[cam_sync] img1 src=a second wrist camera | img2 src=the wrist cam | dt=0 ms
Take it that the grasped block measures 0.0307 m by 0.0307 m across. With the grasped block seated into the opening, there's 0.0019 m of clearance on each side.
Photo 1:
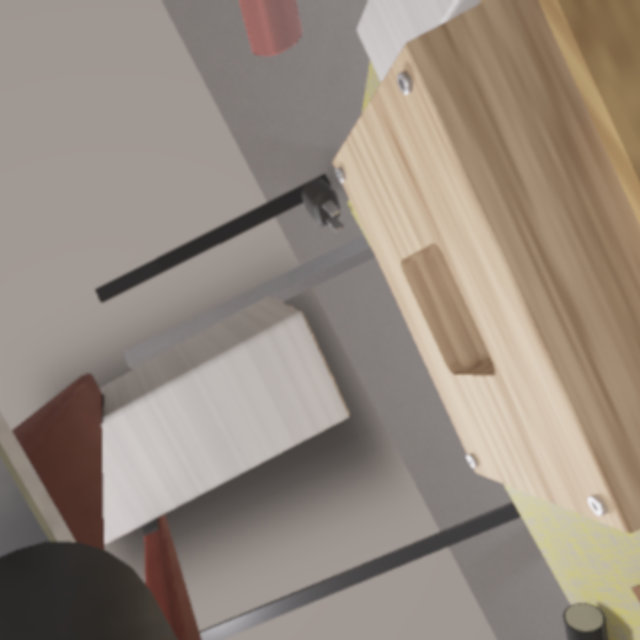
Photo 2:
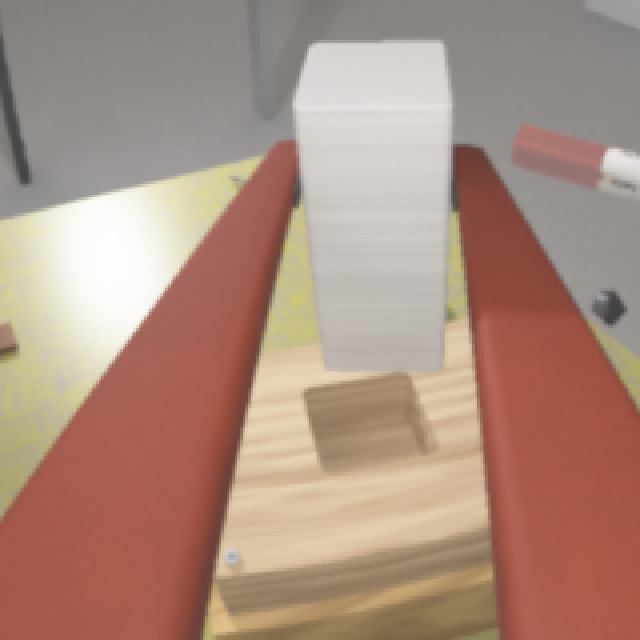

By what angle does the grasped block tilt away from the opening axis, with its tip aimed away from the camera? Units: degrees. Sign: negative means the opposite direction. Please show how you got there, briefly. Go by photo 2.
Tip at (385, 329)
50 mm back along its center line: (379, 178)
If it were straight, that would be at (387, 170)
The difference has a component of 7.4 px towards the camera
At about 2.23 px/mm, that's 7.4 / 2.23 = 3.3 mm
Its back end leans asin(3.3 / 50) = 4° that way, so its tip points away from the camera
=> 4

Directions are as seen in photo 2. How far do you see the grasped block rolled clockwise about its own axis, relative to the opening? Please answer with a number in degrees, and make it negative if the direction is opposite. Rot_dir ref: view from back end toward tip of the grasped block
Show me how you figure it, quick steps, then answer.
Across its tip, its midline runs from (330, 329) to (439, 329)
Matched to the opening, that would run from (331, 340) to (436, 318)
So it's rolled about 16° clockwise
=> 16

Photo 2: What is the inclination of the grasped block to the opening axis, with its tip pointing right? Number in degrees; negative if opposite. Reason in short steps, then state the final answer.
Tip at (385, 329)
50 mm back along its center line: (379, 178)
If it were straight, that would be at (387, 170)
The difference has a component of 8.5 px left
At about 4.38 px/mm, that's 8.5 / 4.38 = 1.9 mm
Its back end leans asin(1.9 / 50) = 2° that way, so its tip points right
=> 2

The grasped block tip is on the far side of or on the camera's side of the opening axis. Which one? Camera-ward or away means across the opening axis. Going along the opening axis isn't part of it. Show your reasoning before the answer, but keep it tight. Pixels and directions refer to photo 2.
Photo 2: tip at (385, 329), opening at (368, 419)
Photo 1: tip at (308, 352), opening at (444, 313)
Let g be the gap along the axis, d the offset away from photo 2's camera, and s the offset to the right in photo 2
s ≈ 4.6 mm
In photo 2 it looks 24.5 mm out along the axis: 0.63 g + 0.77 d - 0.01 s = 24.5
In photo 1 it looks 33.1 mm out along the axis: 0.96 g + 0.28 d - 0.09 s = 33.1
Solving: g = 33.6 mm, d = 4.4 mm
=> Far side
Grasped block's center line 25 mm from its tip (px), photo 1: (224, 397)
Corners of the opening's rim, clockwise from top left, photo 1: (398, 261), (437, 240), (499, 376), (450, 374)
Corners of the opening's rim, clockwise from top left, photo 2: (300, 388), (407, 369), (442, 451), (322, 475)
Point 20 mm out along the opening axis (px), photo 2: (367, 375)
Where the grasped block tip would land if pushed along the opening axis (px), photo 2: (383, 410)
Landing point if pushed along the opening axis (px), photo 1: (432, 295)

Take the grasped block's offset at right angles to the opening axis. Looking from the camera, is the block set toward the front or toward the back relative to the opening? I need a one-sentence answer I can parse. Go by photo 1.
It is set toward the back.

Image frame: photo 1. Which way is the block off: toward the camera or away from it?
Away from the camera, 2.3 mm.
